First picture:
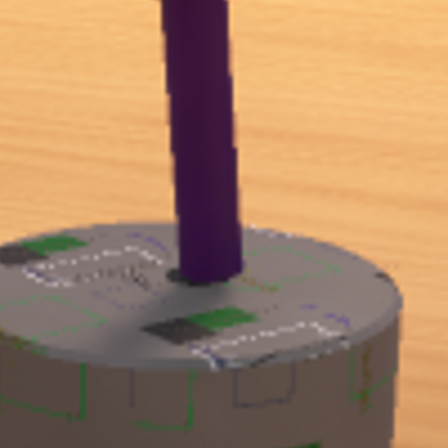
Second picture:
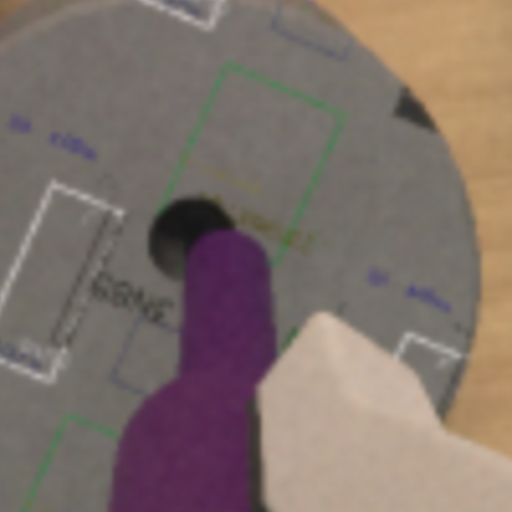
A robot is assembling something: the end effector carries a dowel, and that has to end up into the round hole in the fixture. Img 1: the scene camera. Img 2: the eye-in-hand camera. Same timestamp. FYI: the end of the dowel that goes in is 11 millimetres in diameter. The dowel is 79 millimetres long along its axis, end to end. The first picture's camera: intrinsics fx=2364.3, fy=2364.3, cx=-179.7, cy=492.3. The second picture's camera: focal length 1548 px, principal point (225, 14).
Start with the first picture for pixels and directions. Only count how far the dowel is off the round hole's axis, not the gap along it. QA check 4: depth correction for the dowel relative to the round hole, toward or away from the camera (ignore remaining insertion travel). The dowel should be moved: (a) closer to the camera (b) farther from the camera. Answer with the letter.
b
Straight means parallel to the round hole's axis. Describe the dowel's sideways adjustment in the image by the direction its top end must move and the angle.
Right, 5°
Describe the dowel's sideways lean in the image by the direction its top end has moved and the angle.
Left, 5°
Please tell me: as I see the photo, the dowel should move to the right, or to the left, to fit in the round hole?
To the left
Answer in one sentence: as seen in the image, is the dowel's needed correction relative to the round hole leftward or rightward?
Its needed correction is leftward.
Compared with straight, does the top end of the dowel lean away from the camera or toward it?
toward
